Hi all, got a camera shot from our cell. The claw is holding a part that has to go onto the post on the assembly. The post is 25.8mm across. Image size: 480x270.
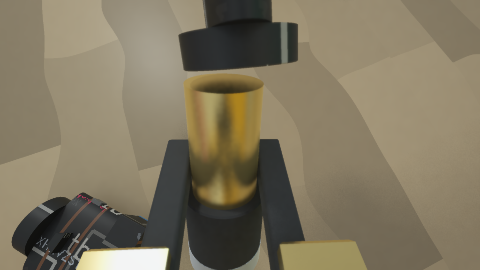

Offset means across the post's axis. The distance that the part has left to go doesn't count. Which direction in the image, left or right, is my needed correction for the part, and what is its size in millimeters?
Left, 5.1 mm

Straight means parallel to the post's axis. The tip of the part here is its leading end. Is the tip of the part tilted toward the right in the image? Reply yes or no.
yes

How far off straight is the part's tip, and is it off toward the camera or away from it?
8.0°, toward the camera

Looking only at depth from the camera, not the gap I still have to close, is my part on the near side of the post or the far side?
It's on the near side.

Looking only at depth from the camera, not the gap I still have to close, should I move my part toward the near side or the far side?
Toward the far side.
